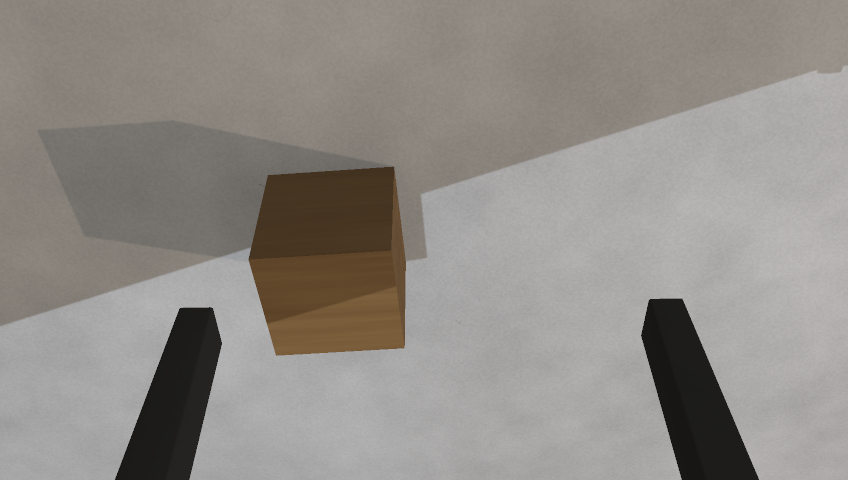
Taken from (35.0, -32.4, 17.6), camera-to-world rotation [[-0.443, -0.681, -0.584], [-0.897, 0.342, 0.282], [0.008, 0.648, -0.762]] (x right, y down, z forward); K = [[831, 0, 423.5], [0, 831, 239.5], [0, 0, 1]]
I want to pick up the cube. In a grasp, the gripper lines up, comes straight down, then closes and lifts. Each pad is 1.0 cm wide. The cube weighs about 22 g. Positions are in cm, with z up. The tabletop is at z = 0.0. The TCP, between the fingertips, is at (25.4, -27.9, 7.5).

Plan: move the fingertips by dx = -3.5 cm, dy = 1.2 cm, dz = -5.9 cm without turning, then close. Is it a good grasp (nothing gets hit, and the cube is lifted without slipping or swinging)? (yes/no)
no

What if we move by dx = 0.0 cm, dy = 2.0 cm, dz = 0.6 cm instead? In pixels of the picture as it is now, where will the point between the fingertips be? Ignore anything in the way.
(328, 382)

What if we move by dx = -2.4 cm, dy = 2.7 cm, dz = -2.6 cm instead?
(367, 343)

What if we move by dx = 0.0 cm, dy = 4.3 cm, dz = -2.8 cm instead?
(248, 292)

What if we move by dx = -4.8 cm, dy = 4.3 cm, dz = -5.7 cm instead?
(364, 329)

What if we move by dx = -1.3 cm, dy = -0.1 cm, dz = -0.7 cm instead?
(463, 338)
